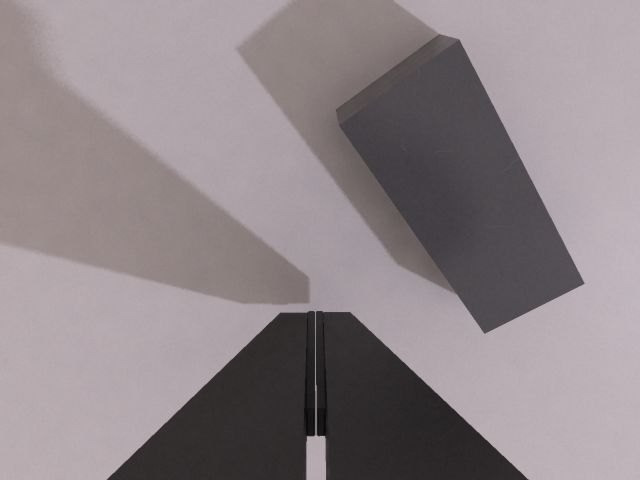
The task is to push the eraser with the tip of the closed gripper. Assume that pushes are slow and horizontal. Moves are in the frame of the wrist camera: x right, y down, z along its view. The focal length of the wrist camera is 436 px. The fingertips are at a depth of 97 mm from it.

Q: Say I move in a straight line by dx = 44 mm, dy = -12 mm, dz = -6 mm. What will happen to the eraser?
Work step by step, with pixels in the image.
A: The push goes from [315, 322] to [525, 271].
In the image, it goes mostly right.
The center of mass is at [464, 199].
The push's line passes below the center of mass.
Pushing right, below the center of mass, turns it counterclockwise.
Answer: It slides, and turns counterclockwise by about 35° (seen from above).

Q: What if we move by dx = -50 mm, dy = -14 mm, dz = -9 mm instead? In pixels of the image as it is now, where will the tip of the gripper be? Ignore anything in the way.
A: [69, 262]

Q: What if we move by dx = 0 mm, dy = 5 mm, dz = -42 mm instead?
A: [311, 427]

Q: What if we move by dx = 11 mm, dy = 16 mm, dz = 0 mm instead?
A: [363, 393]
